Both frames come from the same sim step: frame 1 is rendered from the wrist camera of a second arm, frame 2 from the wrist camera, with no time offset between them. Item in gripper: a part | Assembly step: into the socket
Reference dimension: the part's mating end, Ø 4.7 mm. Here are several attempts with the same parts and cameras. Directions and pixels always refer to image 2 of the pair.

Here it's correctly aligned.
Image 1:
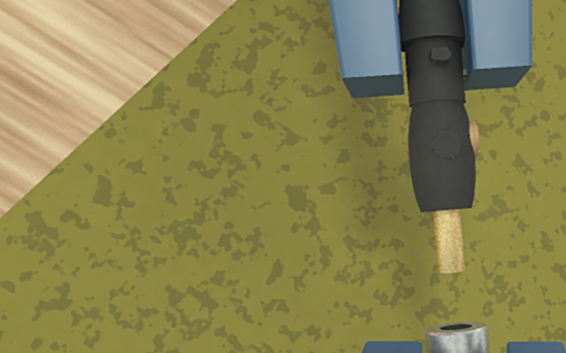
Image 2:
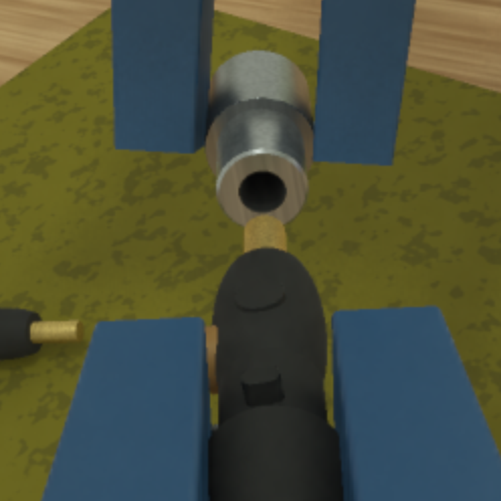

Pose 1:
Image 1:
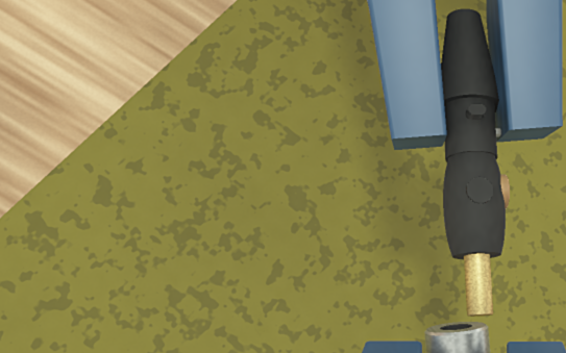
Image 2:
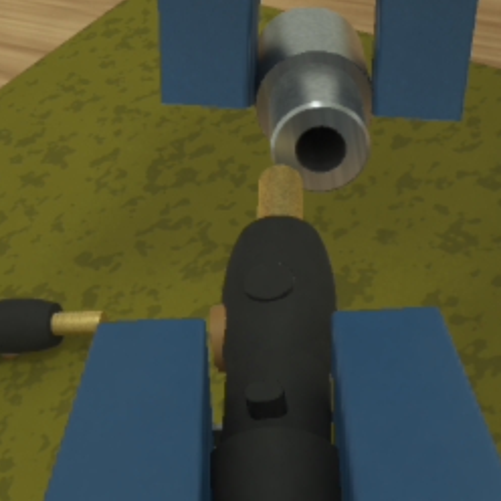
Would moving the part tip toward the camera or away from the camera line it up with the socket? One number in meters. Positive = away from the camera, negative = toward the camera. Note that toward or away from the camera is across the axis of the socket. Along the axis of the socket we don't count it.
-0.0027
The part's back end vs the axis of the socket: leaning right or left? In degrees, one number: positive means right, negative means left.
-3
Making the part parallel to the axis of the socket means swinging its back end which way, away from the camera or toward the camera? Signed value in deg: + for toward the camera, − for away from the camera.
12

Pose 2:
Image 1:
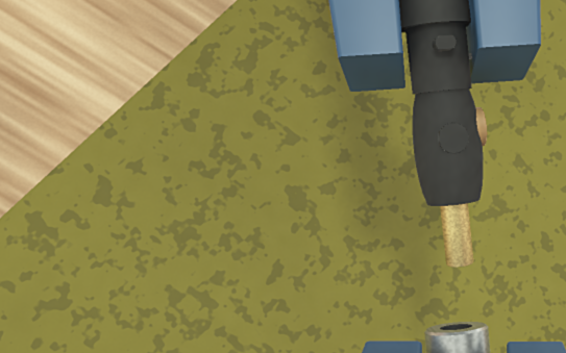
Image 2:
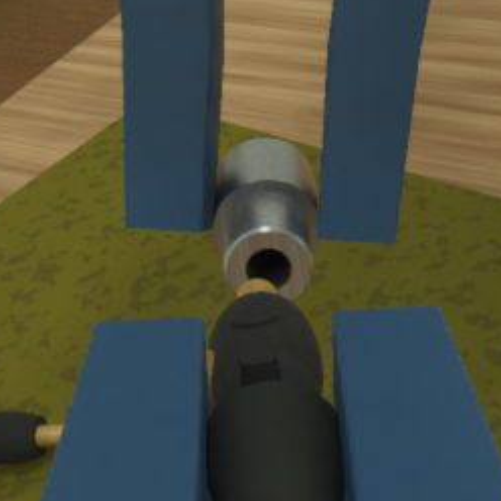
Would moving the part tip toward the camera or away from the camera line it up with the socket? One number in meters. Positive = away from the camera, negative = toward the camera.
0.0019
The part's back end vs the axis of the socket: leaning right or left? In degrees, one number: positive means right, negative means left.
2
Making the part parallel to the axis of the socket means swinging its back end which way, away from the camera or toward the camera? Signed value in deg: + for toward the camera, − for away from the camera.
-8
